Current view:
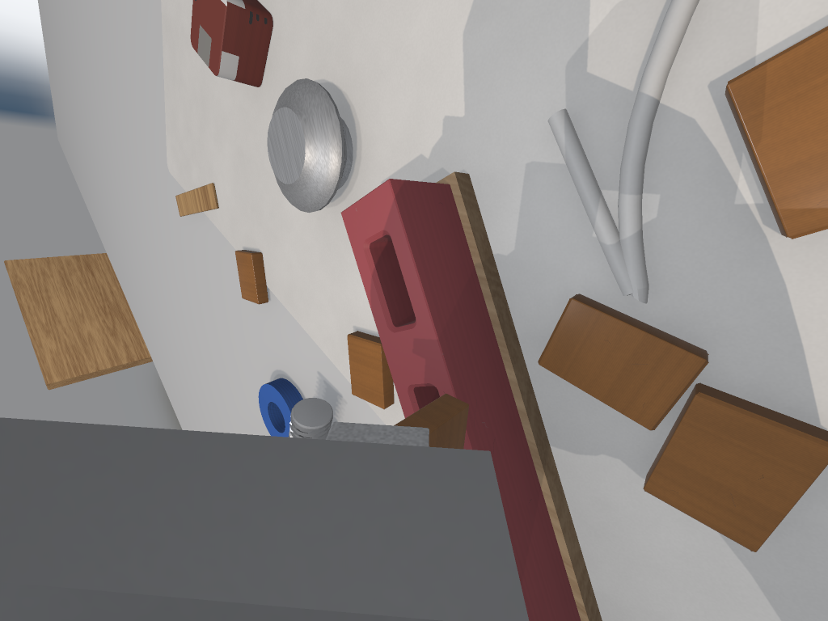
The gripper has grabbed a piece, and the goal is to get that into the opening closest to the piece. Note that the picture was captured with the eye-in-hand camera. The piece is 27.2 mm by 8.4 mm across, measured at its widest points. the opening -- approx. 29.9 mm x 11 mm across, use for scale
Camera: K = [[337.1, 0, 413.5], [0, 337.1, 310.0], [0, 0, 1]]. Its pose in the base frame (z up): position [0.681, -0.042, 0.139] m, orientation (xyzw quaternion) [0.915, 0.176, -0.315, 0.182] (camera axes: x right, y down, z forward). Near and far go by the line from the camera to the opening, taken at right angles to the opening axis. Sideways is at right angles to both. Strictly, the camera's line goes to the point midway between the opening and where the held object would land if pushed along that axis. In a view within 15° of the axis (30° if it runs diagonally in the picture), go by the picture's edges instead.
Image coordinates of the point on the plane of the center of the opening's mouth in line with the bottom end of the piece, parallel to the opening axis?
(460, 431)
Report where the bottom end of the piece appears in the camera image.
(453, 437)
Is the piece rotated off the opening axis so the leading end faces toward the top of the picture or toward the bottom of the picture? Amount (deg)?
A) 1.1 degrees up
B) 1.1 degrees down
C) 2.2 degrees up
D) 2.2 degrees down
D
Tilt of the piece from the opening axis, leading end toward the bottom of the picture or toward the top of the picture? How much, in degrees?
2.2 degrees down
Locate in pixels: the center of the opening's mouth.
(434, 430)
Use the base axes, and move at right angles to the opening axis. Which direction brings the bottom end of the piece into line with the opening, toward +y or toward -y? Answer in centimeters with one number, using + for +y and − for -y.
-0.70
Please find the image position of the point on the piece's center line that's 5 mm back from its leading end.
(444, 444)
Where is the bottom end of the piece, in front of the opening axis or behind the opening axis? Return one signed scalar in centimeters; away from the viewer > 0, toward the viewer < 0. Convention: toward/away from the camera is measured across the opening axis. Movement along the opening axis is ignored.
-0.95
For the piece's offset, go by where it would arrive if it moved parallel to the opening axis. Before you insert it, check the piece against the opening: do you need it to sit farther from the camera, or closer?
Farther
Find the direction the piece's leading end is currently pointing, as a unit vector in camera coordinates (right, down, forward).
[0.65, -0.18, 0.74]
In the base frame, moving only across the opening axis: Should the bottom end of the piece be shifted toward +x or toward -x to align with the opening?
-x
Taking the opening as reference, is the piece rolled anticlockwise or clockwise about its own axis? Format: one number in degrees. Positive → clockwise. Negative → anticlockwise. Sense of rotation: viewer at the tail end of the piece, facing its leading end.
25.4
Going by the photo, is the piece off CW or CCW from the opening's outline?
It's off 25.4° CW.
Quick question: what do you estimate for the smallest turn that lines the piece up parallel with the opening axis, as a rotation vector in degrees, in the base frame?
[2, 2, 0]
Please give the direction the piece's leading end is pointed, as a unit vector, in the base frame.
[0.03, -0.04, -1.00]
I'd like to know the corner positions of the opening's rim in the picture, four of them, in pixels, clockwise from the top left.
(409, 388), (433, 387), (460, 475), (435, 470)
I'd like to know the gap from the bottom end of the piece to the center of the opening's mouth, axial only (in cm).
0.37
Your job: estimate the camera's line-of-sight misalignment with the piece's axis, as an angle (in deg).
45.9
